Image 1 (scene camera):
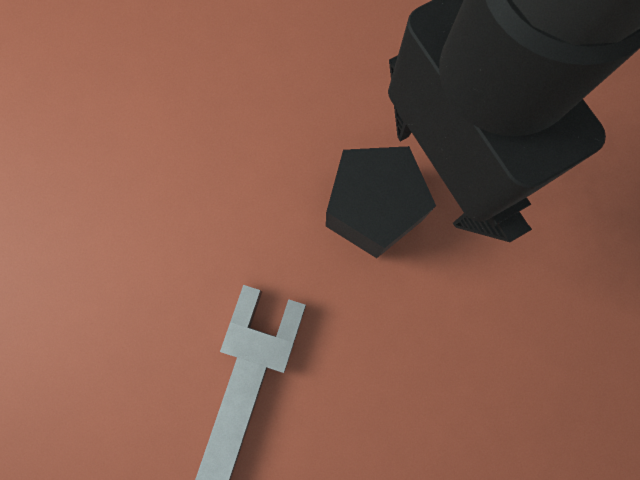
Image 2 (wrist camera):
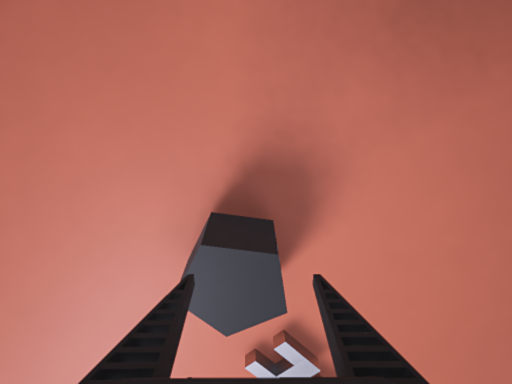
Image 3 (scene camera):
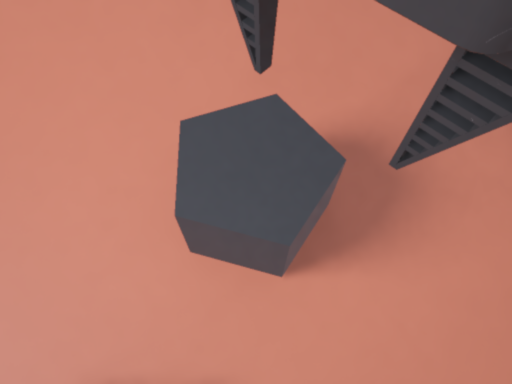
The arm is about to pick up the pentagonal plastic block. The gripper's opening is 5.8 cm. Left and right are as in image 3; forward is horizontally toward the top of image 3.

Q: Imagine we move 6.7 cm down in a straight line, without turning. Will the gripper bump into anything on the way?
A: Yes
